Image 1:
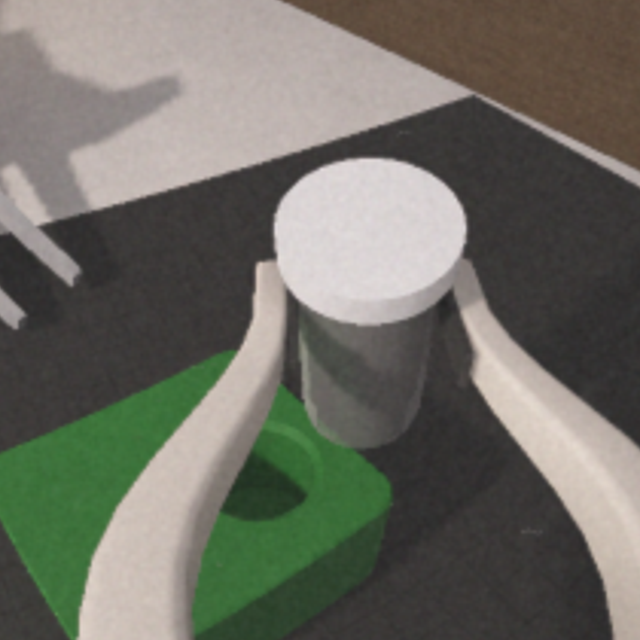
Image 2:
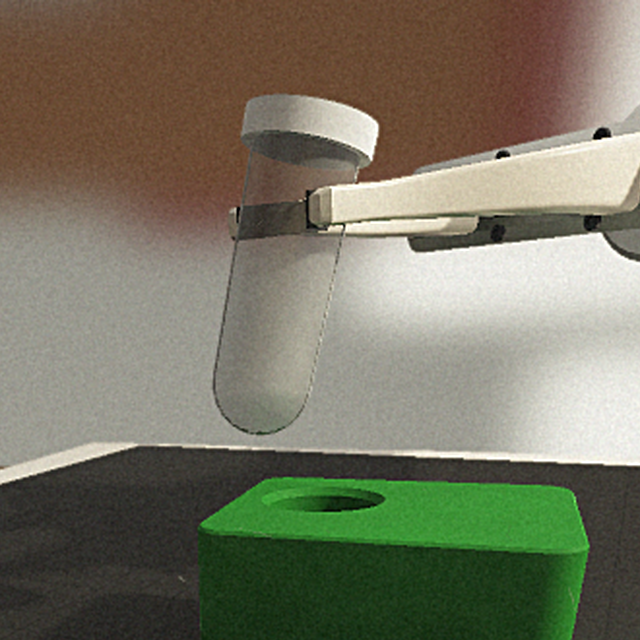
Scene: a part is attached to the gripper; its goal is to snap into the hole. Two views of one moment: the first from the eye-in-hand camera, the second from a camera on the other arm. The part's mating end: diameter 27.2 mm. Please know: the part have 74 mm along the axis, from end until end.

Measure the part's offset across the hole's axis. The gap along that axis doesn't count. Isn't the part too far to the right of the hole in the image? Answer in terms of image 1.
Yes
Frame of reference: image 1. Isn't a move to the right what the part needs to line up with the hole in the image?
No
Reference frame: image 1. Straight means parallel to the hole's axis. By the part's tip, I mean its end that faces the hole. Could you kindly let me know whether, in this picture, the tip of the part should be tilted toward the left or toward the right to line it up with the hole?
The tip should be tilted toward the left.
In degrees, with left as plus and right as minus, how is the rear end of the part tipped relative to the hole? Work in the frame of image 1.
+3°
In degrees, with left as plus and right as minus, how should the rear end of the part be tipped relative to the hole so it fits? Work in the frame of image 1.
-3°
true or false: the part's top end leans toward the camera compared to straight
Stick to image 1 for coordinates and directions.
true
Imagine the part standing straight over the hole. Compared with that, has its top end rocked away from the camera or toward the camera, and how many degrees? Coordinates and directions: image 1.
Toward the camera, 11 degrees.
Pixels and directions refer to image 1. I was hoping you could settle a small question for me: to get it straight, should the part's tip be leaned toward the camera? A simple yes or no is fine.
Yes
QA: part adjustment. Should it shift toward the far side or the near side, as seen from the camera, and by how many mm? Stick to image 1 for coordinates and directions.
Near side, 7.8 mm
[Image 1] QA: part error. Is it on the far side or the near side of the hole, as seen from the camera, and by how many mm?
Far side, 7.8 mm
